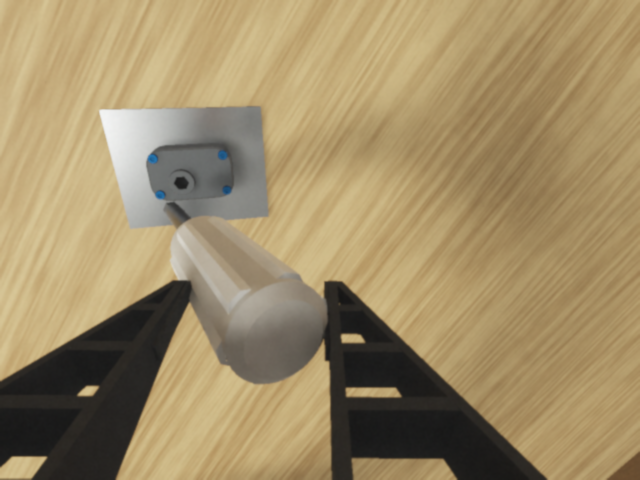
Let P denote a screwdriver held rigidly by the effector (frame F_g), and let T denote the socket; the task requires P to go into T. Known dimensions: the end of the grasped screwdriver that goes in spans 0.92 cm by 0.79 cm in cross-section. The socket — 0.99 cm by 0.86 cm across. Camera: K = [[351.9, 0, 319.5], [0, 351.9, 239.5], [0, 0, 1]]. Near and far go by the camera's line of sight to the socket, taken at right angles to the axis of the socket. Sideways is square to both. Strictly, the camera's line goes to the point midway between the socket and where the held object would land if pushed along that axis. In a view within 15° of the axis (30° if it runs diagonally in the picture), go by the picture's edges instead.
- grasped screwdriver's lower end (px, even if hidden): (171, 208)
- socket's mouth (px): (181, 183)
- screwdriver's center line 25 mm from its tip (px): (178, 217)
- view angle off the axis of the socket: 17°
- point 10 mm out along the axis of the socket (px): (179, 187)
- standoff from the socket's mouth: 3.62 cm
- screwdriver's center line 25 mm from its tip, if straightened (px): (164, 224)
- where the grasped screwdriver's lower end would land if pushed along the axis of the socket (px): (179, 190)
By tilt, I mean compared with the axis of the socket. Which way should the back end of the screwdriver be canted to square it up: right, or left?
It should be canted left.
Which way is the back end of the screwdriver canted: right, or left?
It's canted right.
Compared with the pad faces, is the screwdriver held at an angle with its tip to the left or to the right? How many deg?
30° left
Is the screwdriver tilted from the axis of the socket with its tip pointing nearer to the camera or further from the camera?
further
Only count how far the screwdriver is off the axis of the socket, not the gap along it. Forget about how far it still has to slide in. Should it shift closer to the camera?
Yes
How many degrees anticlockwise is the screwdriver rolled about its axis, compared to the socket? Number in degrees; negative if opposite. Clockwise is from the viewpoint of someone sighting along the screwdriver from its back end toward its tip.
0
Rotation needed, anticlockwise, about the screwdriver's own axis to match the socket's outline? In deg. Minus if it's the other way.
0
